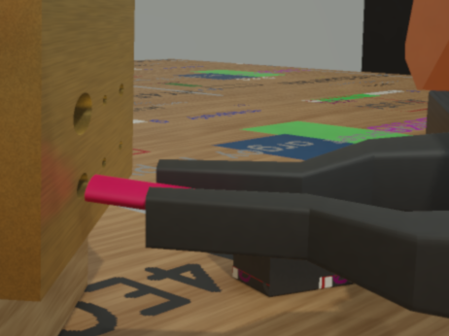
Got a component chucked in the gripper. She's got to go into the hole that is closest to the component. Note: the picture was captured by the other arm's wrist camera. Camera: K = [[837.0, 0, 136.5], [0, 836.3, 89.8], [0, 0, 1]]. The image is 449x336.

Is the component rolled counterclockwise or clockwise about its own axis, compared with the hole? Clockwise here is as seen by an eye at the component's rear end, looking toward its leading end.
counterclockwise
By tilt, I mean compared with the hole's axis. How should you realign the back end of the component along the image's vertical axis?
Tilt it up
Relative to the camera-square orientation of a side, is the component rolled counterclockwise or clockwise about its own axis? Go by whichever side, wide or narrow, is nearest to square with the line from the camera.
counterclockwise
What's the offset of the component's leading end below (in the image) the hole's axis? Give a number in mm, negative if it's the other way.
0.3
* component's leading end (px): (91, 187)
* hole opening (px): (82, 185)
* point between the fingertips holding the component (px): (152, 200)
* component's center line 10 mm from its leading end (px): (143, 195)
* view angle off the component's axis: 78.0 degrees
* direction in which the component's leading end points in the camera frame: [-0.98, -0.12, 0.17]
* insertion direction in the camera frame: [-0.99, -0.03, 0.13]
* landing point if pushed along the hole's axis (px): (81, 187)
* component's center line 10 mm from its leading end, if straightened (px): (144, 190)
